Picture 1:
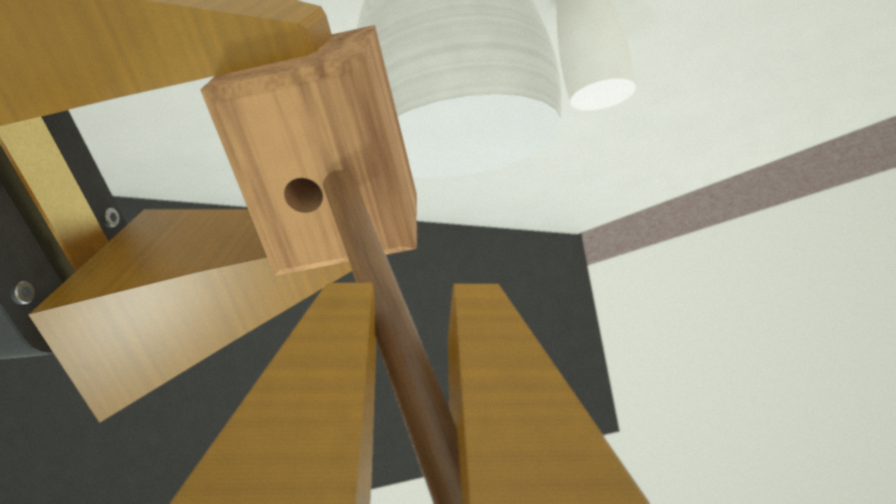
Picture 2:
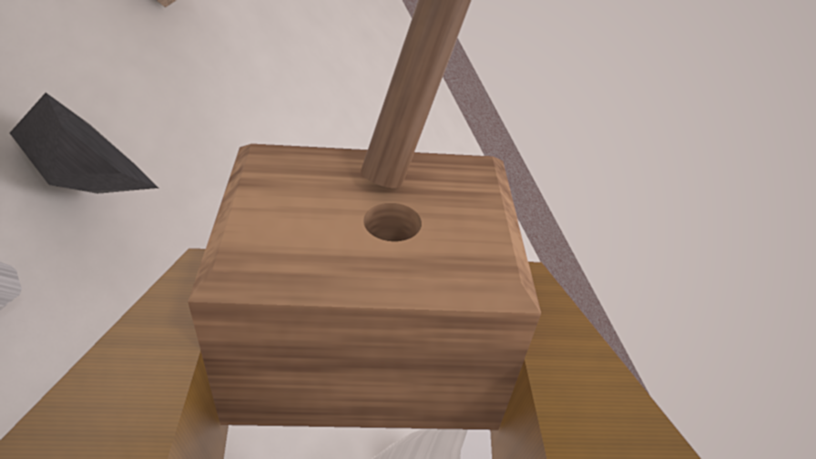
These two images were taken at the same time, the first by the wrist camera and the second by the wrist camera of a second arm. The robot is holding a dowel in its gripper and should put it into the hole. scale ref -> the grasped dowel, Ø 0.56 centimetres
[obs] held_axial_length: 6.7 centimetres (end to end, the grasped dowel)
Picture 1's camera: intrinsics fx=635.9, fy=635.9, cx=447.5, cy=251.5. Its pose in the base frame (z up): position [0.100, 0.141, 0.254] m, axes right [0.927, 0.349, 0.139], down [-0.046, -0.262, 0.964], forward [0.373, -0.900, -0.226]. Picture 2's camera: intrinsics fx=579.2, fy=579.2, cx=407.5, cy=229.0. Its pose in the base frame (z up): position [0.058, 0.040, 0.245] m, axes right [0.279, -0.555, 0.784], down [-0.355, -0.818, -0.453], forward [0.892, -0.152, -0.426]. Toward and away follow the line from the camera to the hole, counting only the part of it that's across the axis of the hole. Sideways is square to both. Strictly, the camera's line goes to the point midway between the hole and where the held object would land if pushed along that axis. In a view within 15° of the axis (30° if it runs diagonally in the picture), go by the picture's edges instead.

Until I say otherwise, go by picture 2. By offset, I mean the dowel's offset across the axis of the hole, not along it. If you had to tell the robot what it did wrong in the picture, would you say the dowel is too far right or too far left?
I'd say it's too far left.
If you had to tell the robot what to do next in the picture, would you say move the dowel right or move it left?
I'd say move it right.
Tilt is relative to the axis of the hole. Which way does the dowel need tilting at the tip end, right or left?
Right
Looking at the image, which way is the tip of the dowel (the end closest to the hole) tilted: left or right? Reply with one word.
left
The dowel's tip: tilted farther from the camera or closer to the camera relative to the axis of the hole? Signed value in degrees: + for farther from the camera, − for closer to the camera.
-16
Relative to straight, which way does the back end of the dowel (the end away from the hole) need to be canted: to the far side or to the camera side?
Camera side
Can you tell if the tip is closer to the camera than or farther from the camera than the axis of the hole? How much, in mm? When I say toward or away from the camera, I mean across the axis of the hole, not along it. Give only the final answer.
7.0 mm farther
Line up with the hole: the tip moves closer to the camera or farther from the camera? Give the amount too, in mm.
7.0 mm closer
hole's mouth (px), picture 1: (303, 195)
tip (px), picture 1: (338, 183)
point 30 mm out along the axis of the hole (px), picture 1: (268, 287)
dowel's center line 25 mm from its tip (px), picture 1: (375, 278)
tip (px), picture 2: (381, 177)
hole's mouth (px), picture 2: (392, 221)
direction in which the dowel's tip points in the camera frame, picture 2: [-0.33, 0.85, 0.42]
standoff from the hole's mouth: 1.1 mm
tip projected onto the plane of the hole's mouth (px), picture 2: (381, 184)
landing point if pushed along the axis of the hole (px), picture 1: (339, 180)
